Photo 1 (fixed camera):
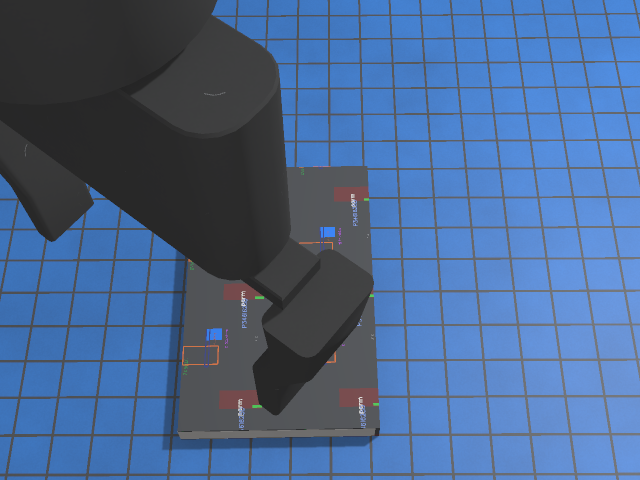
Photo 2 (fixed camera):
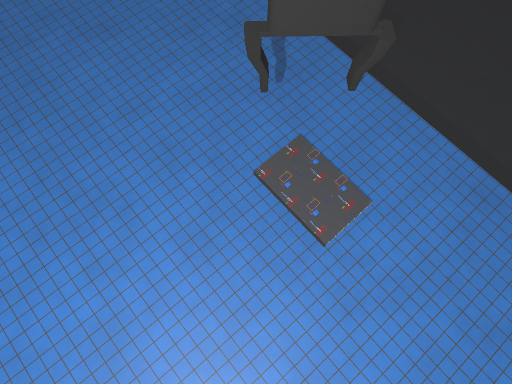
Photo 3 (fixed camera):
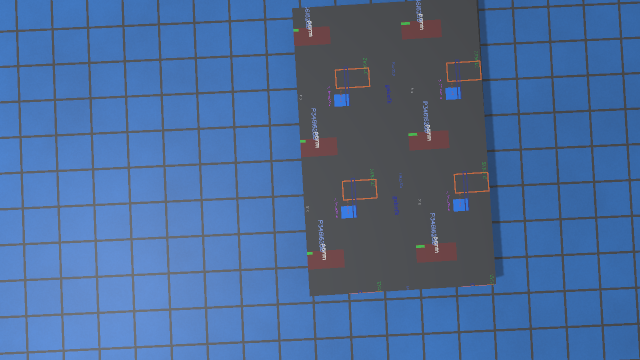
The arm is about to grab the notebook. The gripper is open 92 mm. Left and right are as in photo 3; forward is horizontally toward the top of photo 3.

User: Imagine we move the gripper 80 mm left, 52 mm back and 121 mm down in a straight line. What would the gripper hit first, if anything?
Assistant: Nothing
